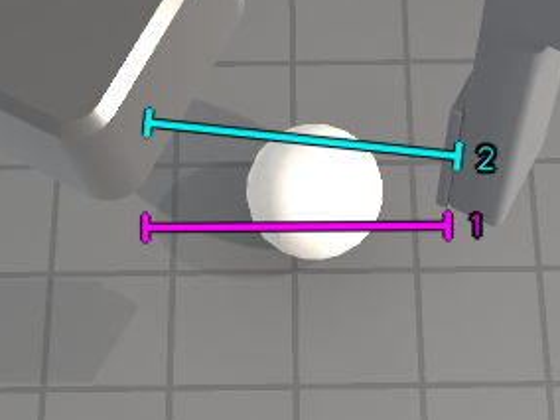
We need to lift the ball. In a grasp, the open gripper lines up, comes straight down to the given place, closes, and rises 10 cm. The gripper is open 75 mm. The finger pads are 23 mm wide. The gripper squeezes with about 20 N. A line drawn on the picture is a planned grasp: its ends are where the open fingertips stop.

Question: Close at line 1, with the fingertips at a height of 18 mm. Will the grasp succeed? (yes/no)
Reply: yes
